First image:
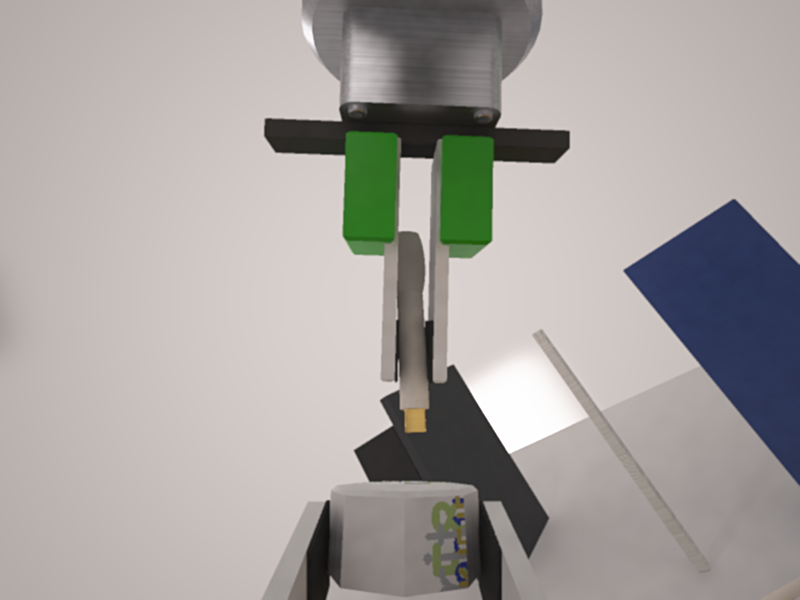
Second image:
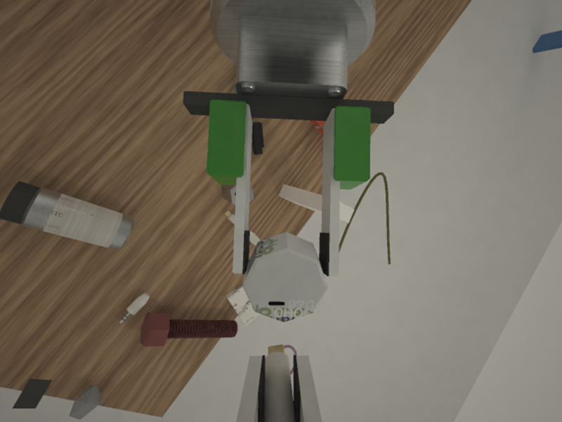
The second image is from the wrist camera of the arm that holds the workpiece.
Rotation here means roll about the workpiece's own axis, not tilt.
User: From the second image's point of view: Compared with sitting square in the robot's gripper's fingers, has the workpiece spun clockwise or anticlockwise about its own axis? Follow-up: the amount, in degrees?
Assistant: 7 degrees anticlockwise
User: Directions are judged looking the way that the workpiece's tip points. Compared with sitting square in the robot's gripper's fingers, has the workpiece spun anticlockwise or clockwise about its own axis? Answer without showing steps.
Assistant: anticlockwise
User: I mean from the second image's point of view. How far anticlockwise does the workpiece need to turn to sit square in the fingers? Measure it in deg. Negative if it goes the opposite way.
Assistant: -7
